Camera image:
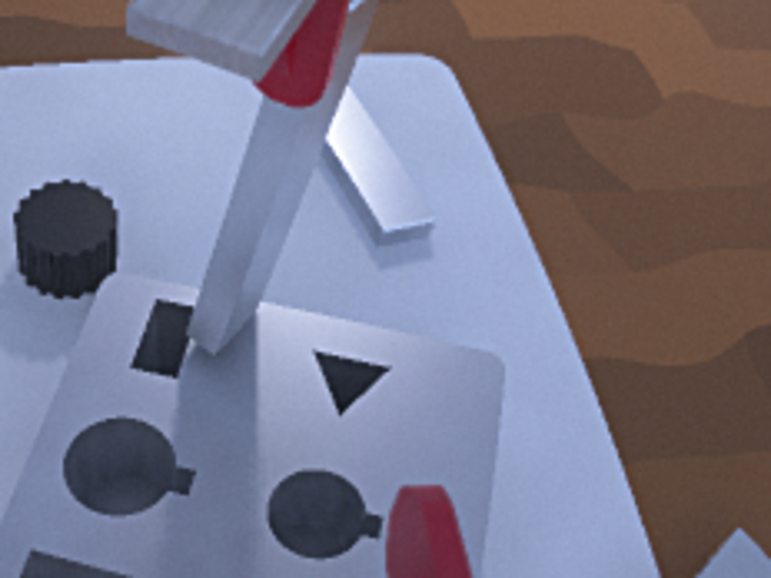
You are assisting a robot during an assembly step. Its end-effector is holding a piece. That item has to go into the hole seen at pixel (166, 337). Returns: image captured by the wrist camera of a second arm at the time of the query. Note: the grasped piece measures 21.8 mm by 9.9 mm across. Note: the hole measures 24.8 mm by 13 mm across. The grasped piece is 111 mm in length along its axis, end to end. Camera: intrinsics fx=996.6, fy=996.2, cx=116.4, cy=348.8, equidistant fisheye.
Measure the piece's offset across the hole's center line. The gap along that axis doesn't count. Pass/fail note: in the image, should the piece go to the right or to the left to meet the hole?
To the left
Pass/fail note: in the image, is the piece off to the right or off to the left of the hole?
Off to the right
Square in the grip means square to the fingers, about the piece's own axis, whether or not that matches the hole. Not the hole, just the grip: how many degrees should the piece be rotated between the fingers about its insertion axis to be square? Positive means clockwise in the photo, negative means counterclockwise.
-8°
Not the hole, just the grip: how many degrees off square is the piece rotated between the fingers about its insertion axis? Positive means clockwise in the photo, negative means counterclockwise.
8°
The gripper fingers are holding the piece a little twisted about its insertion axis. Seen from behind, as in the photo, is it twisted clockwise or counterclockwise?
Clockwise
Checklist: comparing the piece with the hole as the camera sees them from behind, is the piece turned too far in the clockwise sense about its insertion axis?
Yes
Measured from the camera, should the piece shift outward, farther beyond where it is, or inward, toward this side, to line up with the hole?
Inward
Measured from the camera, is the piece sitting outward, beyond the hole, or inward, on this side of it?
Outward
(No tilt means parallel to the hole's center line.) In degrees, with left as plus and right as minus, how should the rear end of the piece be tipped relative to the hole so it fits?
+11°
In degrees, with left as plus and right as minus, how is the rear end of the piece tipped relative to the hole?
-11°
